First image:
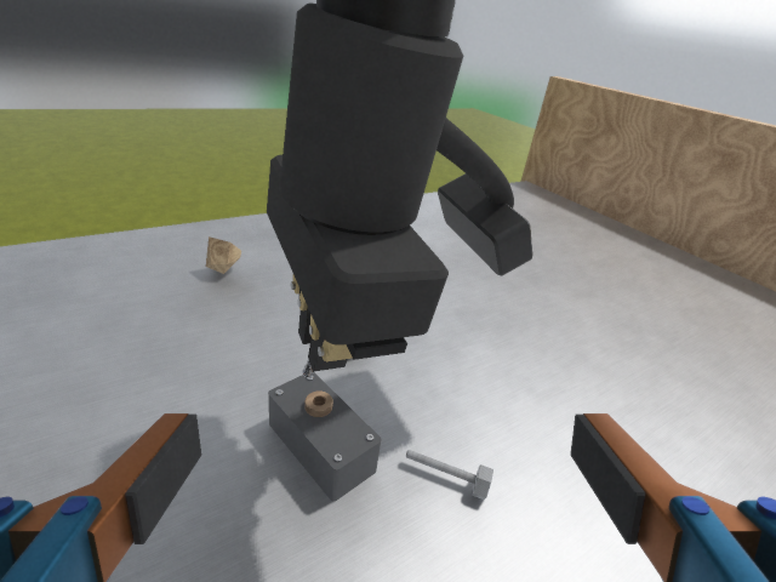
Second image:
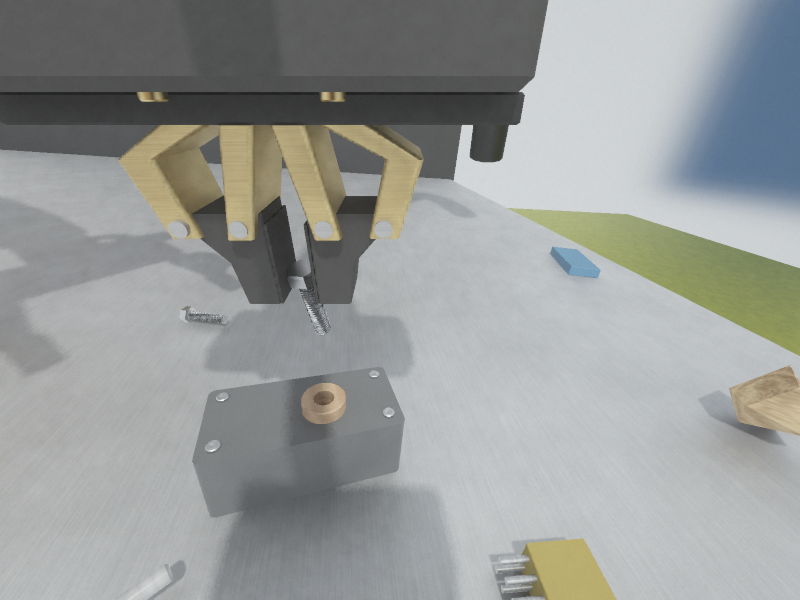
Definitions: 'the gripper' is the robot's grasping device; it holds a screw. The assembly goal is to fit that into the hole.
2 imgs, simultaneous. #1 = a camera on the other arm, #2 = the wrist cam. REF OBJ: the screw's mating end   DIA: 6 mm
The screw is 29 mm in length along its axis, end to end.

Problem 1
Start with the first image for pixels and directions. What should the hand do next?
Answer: Tilt the screw's upper end 18.4° left and 3.2° away from the camera, pivoting on its lower end. Shift the screw 7.5 mm right and 3.8 mm away from the camera. Then push it straight in.
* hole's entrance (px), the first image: (319, 400)
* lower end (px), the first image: (306, 373)
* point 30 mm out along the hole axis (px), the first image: (321, 362)
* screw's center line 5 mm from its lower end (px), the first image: (310, 367)
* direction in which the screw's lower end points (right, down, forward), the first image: [-0.43, 0.76, 0.50]
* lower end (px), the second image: (323, 329)
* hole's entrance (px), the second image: (323, 397)
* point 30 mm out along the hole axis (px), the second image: (321, 330)
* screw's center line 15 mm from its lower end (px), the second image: (312, 300)
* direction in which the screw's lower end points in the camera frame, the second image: [0.07, 0.72, 0.69]
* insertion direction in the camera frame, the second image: [-0.08, 0.88, 0.46]
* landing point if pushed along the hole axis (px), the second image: (324, 381)
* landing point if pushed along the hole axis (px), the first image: (306, 405)

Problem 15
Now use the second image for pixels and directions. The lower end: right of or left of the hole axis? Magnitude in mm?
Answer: 0.6 mm right

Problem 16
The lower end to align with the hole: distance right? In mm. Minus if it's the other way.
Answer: -0.6
